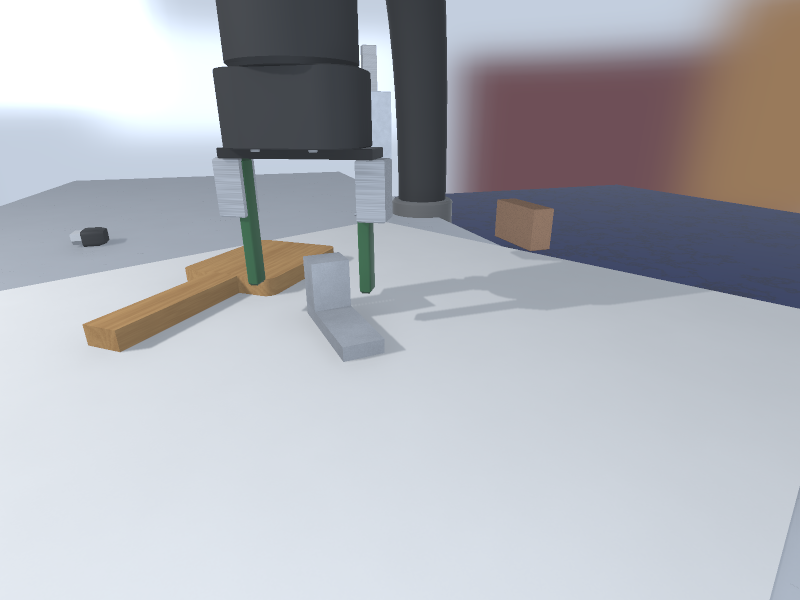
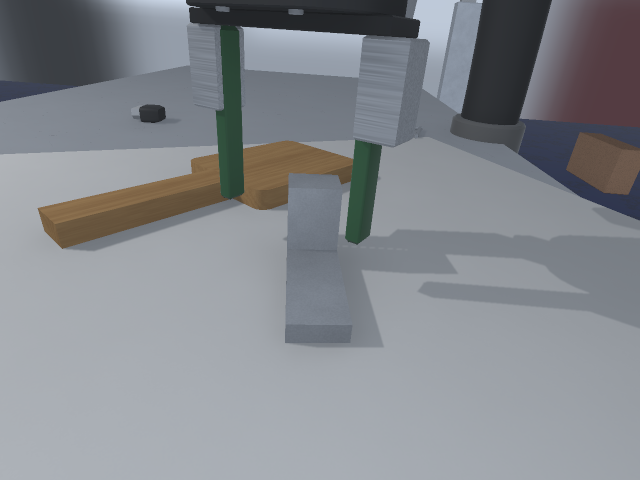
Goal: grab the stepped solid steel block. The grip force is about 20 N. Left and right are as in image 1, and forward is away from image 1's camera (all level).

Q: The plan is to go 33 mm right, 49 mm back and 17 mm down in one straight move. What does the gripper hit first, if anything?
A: Nothing
